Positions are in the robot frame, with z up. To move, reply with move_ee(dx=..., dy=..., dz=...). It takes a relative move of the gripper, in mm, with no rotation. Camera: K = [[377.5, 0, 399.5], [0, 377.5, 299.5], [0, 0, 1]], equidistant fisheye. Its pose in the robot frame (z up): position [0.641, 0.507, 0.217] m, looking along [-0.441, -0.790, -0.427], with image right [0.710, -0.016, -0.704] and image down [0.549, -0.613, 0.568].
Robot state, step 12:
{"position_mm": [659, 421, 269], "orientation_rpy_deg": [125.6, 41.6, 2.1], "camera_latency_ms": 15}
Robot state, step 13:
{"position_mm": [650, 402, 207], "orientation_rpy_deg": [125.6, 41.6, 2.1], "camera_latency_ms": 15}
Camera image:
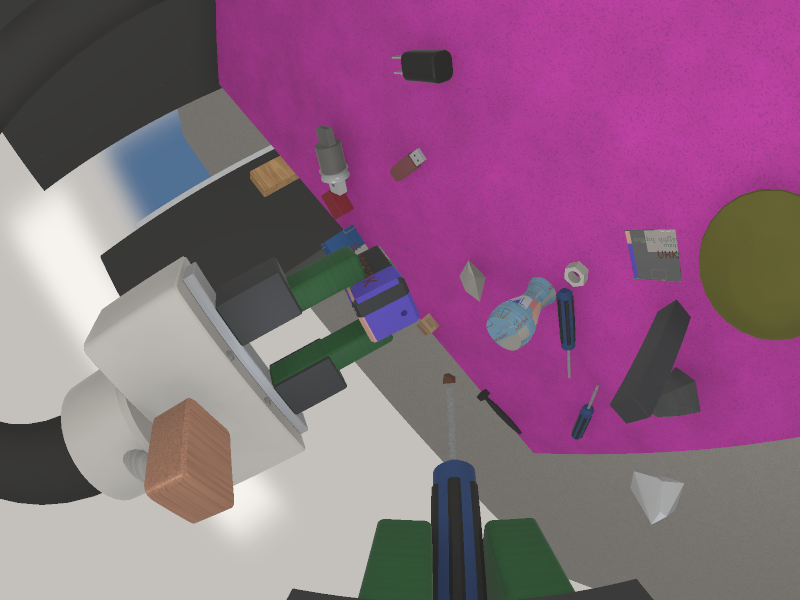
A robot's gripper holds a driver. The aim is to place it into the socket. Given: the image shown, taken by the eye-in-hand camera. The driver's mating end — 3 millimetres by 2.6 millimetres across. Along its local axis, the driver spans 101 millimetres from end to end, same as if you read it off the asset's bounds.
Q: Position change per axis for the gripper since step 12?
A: [-9, -19, -62]
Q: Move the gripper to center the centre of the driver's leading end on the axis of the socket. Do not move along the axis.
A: move_ee(dx=-3, dy=7, dz=0)
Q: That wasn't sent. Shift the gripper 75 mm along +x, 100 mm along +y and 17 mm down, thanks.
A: move_ee(dx=75, dy=100, dz=-17)
